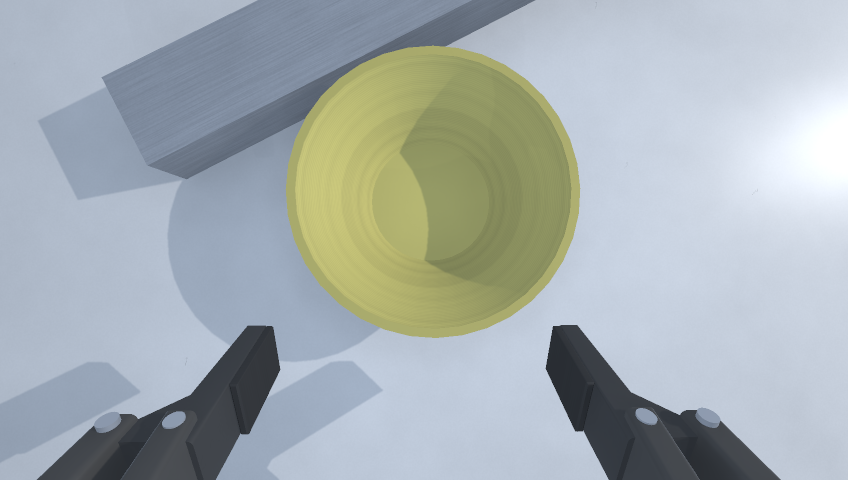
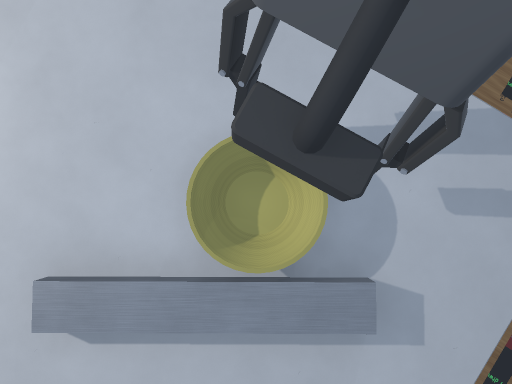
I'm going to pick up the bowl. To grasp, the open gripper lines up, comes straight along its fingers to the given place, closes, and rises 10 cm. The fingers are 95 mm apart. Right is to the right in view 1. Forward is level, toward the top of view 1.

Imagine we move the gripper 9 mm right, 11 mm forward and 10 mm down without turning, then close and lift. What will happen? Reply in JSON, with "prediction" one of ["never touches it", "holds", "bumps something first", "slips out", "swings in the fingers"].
{"prediction": "slips out"}

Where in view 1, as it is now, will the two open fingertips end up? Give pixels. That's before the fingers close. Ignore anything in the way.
(312, 312) and (562, 312)

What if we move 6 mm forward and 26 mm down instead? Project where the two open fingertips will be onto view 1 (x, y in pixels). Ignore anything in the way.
(301, 317) and (525, 317)

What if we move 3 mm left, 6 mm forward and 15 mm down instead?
(284, 323) and (527, 323)

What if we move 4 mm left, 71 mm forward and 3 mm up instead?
(265, 144) and (535, 147)

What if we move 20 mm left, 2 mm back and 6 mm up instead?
(209, 358) and (495, 357)

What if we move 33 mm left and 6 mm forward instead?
(181, 330) and (455, 330)

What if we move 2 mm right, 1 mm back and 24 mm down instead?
(304, 336) and (532, 335)
